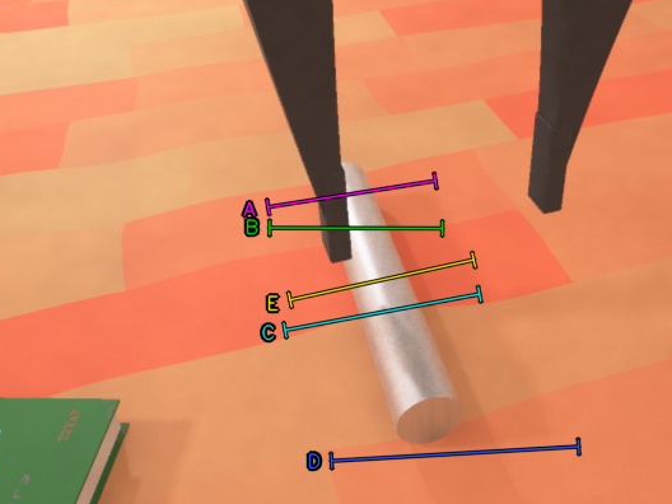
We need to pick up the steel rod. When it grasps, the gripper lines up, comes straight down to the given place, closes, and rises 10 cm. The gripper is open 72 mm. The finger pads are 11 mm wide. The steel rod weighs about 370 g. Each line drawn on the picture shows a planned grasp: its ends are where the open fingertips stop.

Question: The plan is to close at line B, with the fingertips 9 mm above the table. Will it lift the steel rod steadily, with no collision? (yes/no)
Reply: no
